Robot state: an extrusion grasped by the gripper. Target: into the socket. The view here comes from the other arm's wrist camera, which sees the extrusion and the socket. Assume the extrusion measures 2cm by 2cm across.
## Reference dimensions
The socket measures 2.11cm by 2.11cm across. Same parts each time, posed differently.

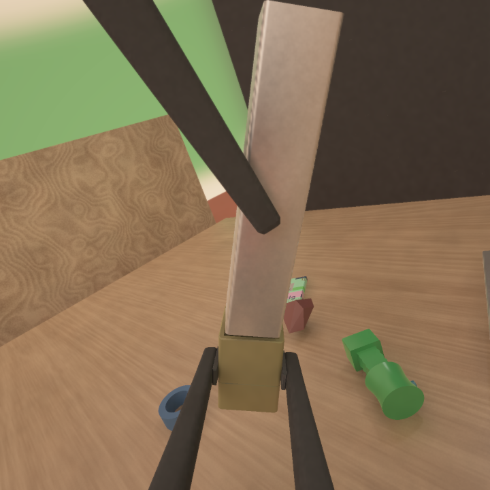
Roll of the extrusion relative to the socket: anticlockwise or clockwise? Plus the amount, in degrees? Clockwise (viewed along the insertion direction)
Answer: anticlockwise, 6 degrees

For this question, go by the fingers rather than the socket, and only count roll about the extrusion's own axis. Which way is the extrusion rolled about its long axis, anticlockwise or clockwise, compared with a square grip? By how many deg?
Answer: 0 degrees

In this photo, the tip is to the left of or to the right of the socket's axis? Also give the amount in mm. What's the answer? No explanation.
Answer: left, 0.4 mm

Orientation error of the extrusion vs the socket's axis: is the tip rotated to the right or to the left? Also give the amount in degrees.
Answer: left, 5 degrees

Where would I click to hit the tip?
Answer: (251, 319)

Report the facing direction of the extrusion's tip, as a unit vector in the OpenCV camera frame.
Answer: [-0.12, 0.91, 0.39]

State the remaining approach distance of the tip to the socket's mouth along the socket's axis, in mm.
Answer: 5.3 mm

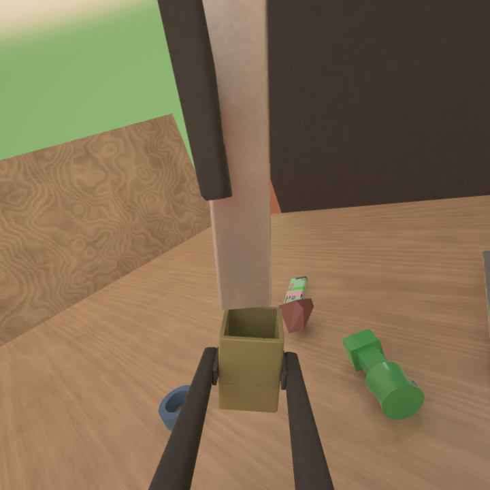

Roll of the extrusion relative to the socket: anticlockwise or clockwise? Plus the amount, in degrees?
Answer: anticlockwise, 7 degrees

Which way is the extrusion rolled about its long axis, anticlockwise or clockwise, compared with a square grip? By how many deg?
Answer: anticlockwise, 22 degrees

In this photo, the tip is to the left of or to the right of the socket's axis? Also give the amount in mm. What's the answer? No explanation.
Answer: left, 3.9 mm

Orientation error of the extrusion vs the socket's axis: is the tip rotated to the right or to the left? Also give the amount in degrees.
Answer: right, 5 degrees

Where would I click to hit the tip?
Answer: (244, 293)

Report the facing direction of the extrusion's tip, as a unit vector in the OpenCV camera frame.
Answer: [0.04, 0.89, 0.45]

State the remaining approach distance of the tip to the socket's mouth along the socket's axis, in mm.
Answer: 11.1 mm

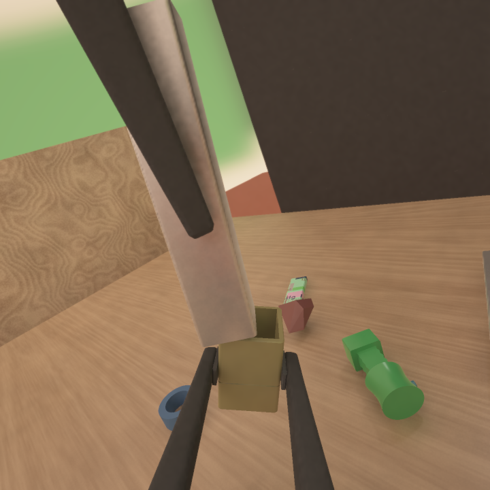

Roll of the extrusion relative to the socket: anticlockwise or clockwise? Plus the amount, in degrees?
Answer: anticlockwise, 4 degrees

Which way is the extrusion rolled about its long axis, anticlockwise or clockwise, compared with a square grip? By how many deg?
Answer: clockwise, 13 degrees

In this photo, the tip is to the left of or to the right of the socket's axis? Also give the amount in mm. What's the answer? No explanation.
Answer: left, 8.8 mm

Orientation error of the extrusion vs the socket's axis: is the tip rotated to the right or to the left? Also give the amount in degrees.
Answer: right, 15 degrees

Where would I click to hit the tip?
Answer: (229, 325)

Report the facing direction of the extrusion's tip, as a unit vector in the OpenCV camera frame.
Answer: [0.22, 0.91, 0.36]

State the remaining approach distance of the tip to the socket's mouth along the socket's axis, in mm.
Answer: 5.5 mm
